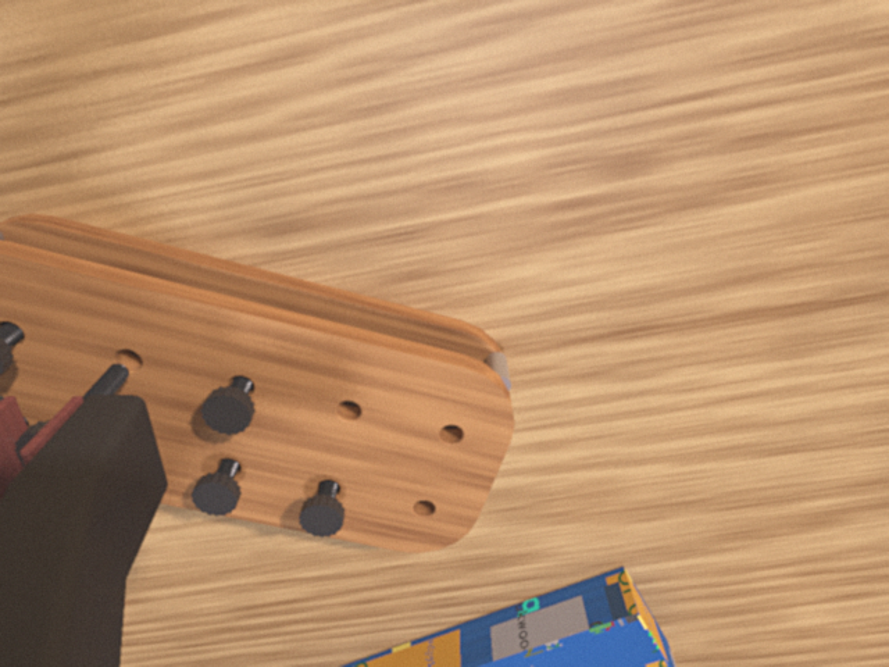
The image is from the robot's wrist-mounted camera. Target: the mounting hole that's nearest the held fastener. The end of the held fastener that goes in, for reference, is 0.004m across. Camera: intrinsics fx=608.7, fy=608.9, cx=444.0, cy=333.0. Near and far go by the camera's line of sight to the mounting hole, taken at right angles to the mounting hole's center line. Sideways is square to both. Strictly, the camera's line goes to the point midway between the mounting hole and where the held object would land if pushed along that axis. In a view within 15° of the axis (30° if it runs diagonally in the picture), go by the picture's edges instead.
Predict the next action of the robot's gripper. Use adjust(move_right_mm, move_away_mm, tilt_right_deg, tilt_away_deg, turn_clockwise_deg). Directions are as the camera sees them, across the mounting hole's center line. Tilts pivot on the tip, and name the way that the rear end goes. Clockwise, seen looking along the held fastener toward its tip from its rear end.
adjust(0.0, -0.4, 0, 0, 0)
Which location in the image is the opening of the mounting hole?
[128, 360]
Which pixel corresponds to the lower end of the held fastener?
[119, 371]
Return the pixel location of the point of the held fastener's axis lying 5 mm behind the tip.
[107, 385]
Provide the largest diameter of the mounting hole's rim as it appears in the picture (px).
28
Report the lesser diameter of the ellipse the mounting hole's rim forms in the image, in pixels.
20
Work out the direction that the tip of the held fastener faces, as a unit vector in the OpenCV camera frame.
[0.00, -0.48, 0.88]
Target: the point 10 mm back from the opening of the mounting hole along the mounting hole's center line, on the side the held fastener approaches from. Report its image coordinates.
[103, 388]
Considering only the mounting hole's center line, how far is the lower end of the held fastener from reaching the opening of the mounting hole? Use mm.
3.4 mm
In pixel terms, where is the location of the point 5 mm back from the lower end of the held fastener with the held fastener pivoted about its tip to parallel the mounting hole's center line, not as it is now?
[107, 385]
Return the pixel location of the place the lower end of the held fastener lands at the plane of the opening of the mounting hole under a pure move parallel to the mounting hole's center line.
[127, 362]
